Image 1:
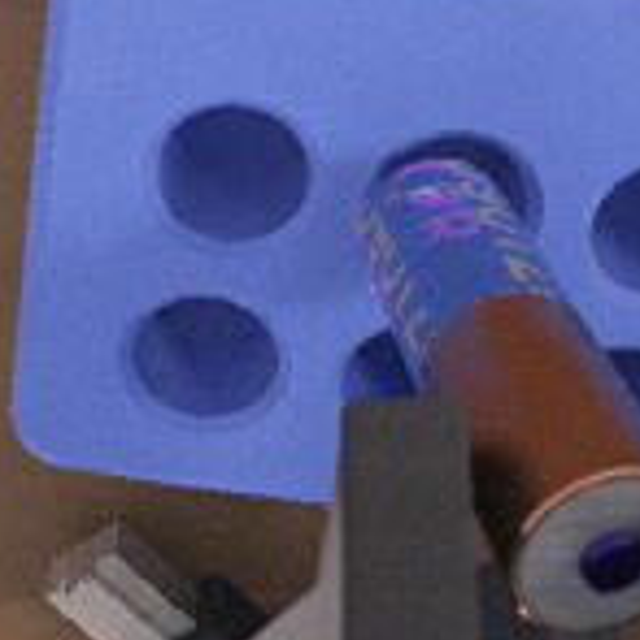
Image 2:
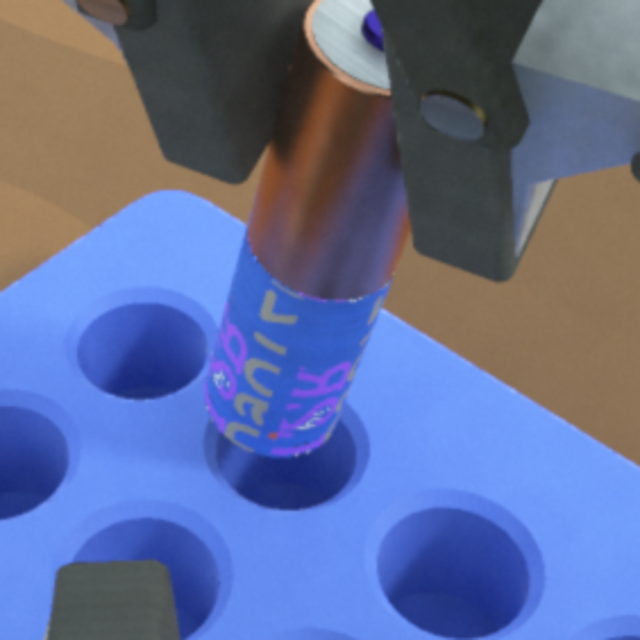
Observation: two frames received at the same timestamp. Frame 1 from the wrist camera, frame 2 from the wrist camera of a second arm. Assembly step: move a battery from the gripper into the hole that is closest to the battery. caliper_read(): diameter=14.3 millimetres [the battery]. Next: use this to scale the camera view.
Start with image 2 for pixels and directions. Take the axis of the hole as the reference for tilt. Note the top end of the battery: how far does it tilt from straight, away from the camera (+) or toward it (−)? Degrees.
-5°
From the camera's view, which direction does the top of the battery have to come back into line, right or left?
Left
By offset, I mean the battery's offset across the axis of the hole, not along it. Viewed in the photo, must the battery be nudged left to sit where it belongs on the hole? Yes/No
No
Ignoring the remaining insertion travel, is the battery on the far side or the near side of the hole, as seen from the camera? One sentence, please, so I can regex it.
It is on the far side.
